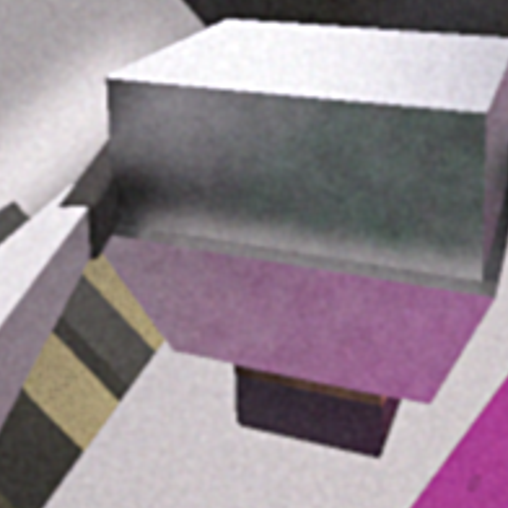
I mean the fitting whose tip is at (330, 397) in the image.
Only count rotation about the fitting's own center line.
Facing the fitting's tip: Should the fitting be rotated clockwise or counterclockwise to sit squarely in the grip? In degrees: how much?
clockwise, 18°
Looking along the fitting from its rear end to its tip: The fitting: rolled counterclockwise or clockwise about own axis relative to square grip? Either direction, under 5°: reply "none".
clockwise
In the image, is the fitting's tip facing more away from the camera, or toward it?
away
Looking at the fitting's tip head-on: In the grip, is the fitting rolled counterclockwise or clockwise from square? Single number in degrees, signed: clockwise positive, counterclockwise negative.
-18
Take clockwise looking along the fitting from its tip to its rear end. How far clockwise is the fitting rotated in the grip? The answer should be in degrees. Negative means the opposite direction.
-18
